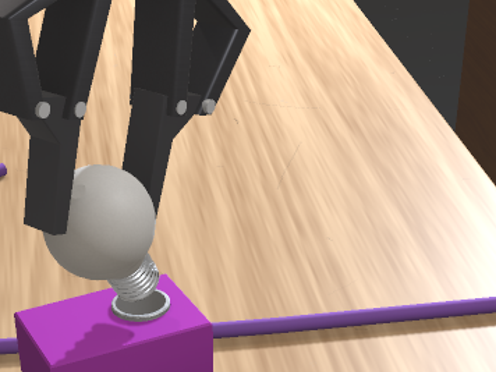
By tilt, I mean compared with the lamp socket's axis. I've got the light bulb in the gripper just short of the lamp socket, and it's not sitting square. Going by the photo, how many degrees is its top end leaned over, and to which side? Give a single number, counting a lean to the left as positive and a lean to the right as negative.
17°

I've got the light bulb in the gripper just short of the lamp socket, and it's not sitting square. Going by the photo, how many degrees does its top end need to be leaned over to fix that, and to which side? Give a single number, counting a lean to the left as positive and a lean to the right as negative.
-17°

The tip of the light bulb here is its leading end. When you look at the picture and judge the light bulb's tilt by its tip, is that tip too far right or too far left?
The tip is too far right.

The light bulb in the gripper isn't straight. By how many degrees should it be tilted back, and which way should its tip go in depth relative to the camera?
29°, tip toward the camera

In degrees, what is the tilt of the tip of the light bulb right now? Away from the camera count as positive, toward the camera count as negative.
+29°

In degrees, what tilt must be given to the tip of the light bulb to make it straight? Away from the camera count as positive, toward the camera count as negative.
-29°

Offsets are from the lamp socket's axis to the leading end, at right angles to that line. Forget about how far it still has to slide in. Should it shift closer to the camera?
Yes

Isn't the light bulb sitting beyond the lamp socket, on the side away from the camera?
Yes

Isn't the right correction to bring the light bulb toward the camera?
Yes
